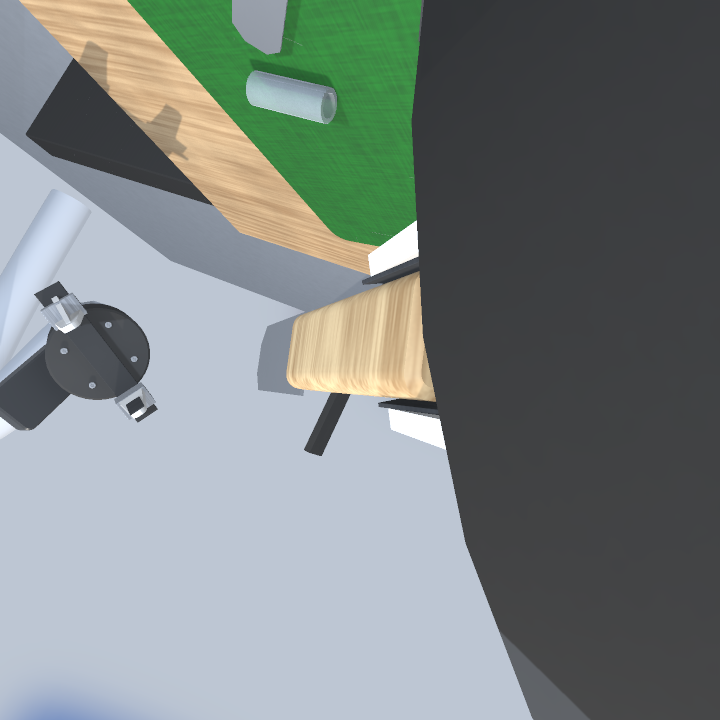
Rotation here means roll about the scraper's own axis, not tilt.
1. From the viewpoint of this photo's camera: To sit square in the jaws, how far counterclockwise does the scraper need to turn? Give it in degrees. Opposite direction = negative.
16
